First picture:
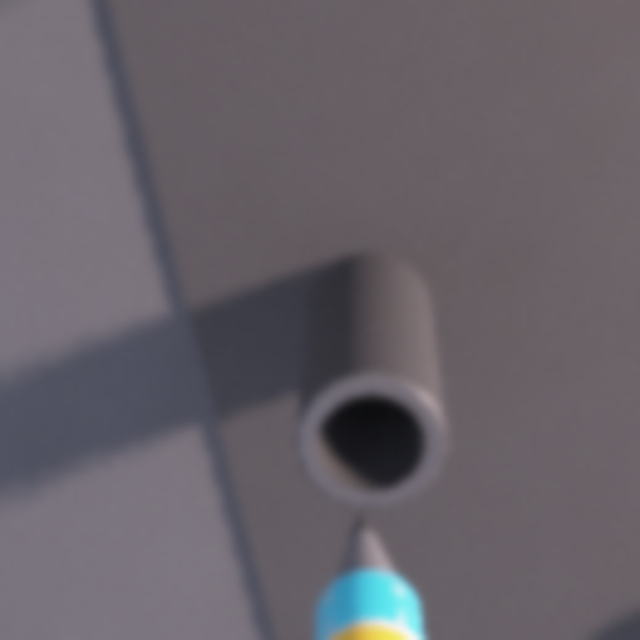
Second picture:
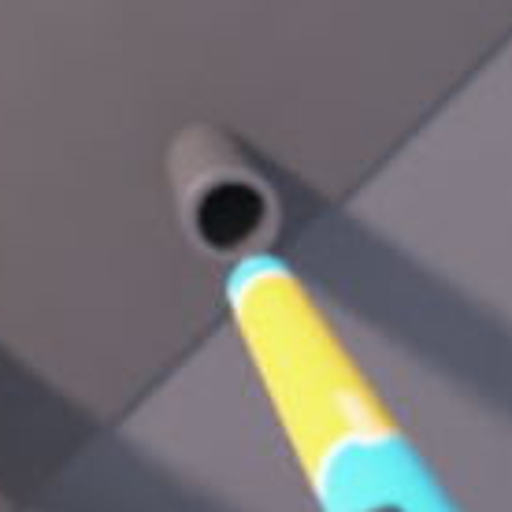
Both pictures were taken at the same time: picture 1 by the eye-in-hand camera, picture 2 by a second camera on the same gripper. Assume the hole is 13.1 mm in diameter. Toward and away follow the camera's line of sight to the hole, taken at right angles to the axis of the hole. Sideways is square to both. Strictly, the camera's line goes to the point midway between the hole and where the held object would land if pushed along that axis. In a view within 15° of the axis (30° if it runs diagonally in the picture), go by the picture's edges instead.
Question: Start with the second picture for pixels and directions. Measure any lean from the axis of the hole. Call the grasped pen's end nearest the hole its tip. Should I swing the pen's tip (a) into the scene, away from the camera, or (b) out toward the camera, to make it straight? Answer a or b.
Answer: b
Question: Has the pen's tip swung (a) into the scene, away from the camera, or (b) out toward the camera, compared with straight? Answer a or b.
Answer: a
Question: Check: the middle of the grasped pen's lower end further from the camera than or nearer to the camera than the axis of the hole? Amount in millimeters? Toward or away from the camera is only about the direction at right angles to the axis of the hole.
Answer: further, 1.4 mm
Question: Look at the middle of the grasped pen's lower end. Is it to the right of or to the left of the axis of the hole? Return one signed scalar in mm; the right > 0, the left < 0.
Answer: -0.8
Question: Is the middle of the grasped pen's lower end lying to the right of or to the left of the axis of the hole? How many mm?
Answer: left, 0.8 mm
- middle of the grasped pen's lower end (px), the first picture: (360, 519)
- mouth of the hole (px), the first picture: (371, 443)
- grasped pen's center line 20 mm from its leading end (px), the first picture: (367, 620)
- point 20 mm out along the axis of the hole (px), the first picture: (372, 520)
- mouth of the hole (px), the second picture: (232, 217)
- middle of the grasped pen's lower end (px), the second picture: (246, 259)
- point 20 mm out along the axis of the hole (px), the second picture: (246, 246)
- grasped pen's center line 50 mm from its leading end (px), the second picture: (301, 357)
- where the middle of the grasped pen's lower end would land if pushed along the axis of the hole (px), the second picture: (231, 226)
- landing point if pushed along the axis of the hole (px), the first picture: (360, 435)
